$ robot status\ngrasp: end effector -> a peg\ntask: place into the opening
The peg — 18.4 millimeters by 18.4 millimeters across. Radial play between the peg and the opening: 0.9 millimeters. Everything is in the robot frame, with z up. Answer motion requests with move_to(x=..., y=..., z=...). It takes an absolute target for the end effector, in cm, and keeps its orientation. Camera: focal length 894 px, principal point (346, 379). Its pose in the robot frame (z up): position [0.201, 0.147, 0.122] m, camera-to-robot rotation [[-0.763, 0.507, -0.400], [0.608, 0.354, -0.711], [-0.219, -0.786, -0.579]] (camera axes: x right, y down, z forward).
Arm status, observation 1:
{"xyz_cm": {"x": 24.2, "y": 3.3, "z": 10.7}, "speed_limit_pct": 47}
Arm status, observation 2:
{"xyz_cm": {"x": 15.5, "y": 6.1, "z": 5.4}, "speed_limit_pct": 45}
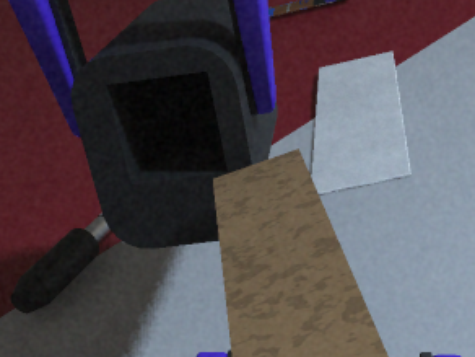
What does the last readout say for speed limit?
45%
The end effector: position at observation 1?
{"x": 24.2, "y": 3.3, "z": 10.7}
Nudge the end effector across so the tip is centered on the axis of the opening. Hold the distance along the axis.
move_to(x=16.7, y=5.0, z=7.3)
